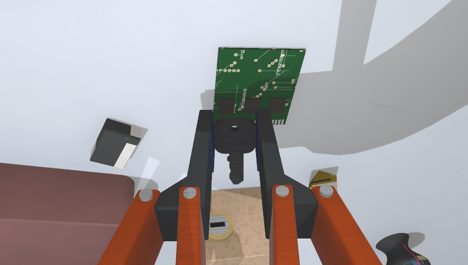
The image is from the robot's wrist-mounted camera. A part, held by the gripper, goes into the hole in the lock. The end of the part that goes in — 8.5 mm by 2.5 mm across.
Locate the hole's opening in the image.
(217,224)
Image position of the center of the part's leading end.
(235,182)
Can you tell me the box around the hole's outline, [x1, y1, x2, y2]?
[209, 221, 225, 227]
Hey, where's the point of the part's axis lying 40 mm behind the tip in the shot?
(234,125)
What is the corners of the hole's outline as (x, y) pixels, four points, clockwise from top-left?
(209,223), (224,221), (225,226), (210,227)
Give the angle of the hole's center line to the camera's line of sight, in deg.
31.5 degrees
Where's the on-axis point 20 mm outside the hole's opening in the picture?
(219,206)
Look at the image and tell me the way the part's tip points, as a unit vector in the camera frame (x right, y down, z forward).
[0.02, 0.77, 0.64]
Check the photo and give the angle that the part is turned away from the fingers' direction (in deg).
90.0 degrees
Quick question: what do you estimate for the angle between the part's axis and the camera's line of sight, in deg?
41.5 degrees
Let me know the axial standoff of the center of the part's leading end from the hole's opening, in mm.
39 mm
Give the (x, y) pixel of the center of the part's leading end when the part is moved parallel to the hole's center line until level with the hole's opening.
(229,221)
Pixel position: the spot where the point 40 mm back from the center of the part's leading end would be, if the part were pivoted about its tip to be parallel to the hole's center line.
(244,129)
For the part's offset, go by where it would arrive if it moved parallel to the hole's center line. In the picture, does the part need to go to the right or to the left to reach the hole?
It needs to go to the left.
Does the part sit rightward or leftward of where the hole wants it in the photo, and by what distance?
Rightward, 7 mm
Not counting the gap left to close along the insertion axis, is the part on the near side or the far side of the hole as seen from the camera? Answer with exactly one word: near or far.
far
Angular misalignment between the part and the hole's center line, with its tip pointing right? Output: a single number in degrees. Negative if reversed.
6.9
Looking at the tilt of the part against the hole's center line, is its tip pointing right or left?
right
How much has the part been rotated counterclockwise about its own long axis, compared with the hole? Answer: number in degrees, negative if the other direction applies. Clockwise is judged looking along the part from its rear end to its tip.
-8.5
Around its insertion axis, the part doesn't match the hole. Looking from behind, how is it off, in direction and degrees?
Clockwise by 8.5°
